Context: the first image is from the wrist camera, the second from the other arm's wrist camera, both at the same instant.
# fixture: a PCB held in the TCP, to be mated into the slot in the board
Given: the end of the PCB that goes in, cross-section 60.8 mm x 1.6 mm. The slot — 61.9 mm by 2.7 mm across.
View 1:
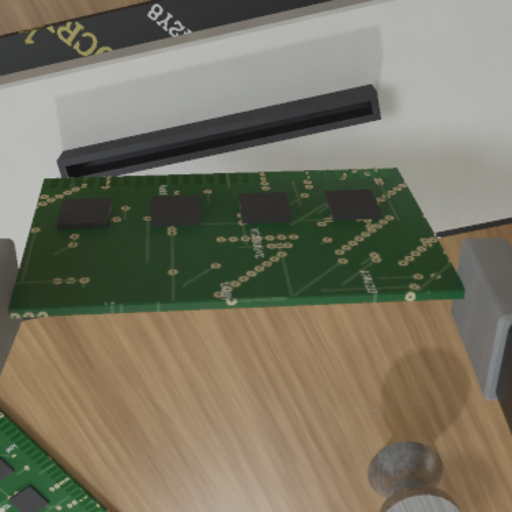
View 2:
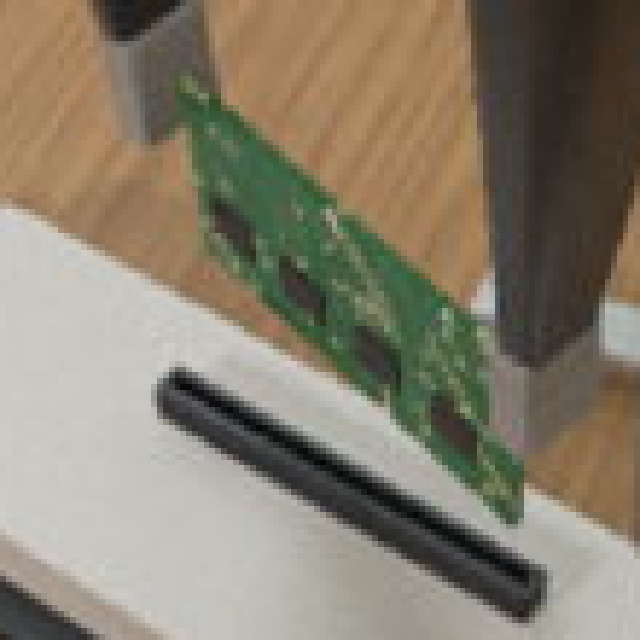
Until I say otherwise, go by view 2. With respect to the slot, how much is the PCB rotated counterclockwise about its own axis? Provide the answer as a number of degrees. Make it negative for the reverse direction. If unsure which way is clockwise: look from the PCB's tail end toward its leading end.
-12
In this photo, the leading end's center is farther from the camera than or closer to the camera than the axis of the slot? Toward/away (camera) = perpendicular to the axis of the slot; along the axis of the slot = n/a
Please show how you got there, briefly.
View 2: leading end at [357, 381], slot at [346, 476]
View 1: leading end at [223, 176], slot at [217, 140]
Let g be the gap along the axis, d the offset away from view 2's camera, and s the offset to the right in view 2
s ≈ 1.3 mm
In view 2 it looks 12.8 mm out along the axis: 0.6 g + 0.8 d = 12.8
In view 1 it looks 6.0 mm out along the axis: 0.28 g - 0.6 d - 0.75 s = 6.0
Solving: g = 22.7 mm, d = -1.0 mm
Answer: Closer
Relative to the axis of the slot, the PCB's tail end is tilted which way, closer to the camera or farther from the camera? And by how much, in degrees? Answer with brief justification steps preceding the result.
If it were straight, the PCB would be seen about 39° from end-on
It's seen about 31° from end-on
Its tail end leans 39 - 31 = 8° closer to the camera, so its leading end points farther from the camera
Answer: 8° closer
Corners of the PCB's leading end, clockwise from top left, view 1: [50, 177], [391, 167], [390, 175], [51, 186]
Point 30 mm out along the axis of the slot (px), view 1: [212, 192]
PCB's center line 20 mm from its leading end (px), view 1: [231, 234]
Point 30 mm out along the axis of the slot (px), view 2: [348, 340]
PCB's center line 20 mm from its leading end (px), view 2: [353, 300]
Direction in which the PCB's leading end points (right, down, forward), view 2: [0.07, 0.52, 0.85]
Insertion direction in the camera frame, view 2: [0.03, 0.64, 0.77]
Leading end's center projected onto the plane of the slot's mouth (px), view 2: [355, 482]
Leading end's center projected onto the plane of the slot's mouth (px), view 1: [225, 139]
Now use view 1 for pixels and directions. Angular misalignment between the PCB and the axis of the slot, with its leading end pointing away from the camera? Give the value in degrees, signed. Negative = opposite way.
-7
